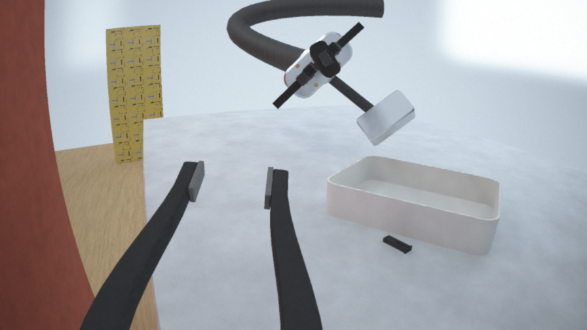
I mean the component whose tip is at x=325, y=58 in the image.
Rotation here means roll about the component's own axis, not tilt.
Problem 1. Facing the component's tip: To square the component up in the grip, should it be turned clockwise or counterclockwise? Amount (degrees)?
Counterclockwise, 13 degrees
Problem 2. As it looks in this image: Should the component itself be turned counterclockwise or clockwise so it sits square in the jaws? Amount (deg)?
Counterclockwise, 13 degrees
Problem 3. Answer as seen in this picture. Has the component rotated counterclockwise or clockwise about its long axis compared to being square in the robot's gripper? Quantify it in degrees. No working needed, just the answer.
Clockwise, 13 degrees
